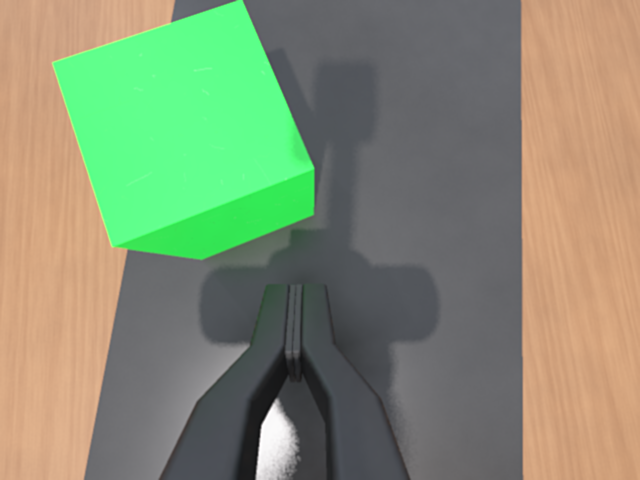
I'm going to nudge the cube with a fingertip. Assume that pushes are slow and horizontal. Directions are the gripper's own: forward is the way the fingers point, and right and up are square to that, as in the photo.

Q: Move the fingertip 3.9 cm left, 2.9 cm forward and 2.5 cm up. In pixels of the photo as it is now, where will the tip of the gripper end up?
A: [199, 203]

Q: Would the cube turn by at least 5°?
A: Yes

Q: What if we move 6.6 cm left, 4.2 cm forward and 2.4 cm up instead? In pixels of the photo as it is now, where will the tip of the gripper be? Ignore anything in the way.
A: [144, 189]

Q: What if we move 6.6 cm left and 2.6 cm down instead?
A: [148, 339]

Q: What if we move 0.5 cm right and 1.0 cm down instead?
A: [310, 316]

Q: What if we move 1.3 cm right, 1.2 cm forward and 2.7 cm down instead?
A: [327, 315]
